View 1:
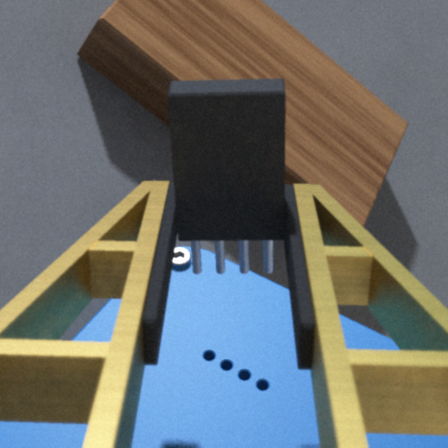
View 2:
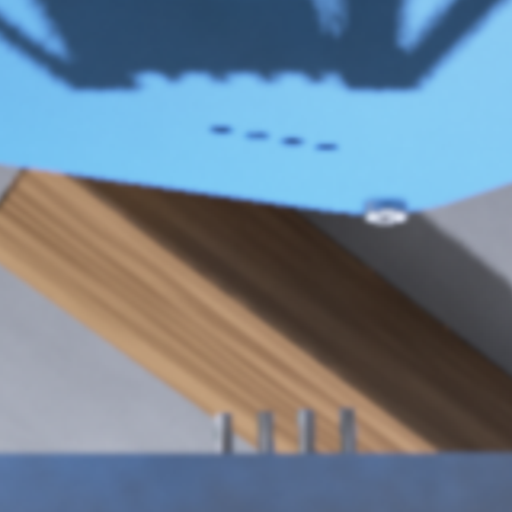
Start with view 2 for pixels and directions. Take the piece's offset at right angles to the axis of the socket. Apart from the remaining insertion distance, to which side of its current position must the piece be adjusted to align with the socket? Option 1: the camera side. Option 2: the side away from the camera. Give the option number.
1
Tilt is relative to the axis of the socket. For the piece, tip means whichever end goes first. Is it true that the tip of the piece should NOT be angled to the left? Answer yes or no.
yes
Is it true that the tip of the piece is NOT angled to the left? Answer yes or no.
no
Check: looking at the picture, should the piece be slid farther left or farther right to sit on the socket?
Farther left
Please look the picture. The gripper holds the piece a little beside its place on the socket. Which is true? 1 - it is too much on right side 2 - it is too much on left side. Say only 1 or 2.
1
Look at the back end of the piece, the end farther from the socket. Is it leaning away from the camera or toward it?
Away
